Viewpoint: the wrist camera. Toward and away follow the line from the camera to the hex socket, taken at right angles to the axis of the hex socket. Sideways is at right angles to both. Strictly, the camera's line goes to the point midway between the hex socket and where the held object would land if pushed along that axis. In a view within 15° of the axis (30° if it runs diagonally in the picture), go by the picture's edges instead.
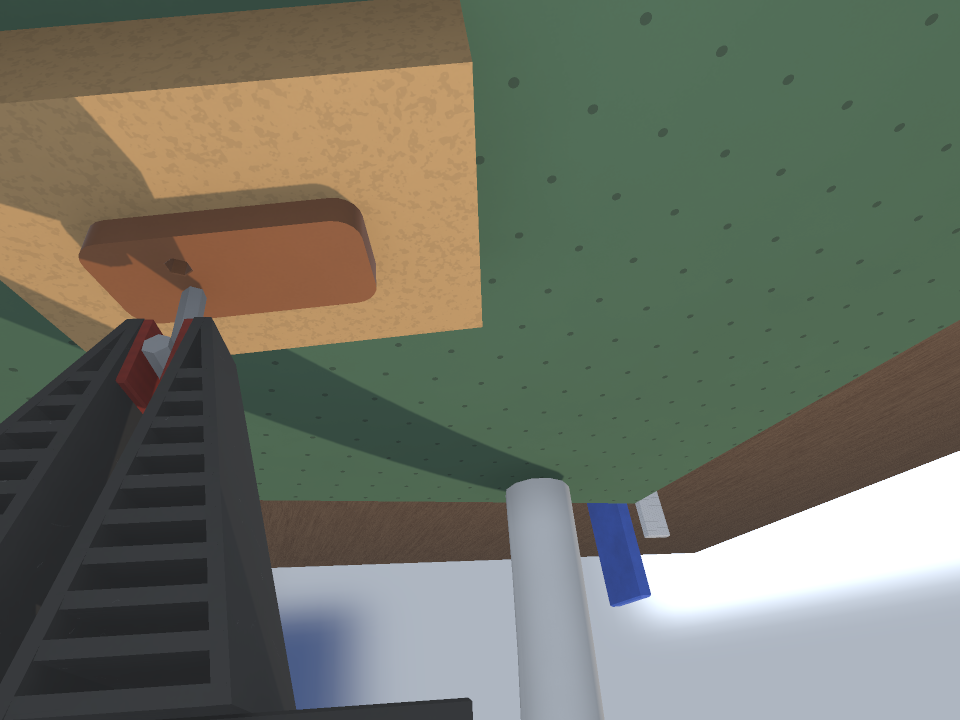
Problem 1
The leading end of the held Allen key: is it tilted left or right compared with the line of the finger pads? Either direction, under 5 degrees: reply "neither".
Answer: Left
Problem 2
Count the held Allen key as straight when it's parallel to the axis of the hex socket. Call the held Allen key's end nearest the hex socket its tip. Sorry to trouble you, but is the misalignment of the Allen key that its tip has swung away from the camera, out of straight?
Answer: Yes
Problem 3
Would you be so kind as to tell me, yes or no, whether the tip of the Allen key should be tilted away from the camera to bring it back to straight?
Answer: No
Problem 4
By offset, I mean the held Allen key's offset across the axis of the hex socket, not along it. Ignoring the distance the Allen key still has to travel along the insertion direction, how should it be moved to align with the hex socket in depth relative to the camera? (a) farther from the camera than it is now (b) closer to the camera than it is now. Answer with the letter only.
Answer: b
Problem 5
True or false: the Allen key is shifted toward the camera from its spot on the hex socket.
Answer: False
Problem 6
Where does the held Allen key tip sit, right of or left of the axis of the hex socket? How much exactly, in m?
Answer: 0.005 m right
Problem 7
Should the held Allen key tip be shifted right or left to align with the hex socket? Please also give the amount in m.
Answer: 0.005 m left
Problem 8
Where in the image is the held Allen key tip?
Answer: (194, 294)
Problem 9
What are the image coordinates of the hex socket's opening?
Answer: (178, 267)
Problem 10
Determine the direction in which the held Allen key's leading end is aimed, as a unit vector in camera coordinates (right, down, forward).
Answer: [-0.24, -0.70, 0.68]
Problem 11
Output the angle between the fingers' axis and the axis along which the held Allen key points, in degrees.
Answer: 11
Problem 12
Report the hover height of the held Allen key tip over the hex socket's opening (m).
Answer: 0.002
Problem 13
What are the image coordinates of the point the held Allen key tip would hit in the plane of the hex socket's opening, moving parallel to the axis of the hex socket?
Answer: (195, 289)
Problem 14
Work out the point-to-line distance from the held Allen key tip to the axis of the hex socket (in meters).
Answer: 0.009
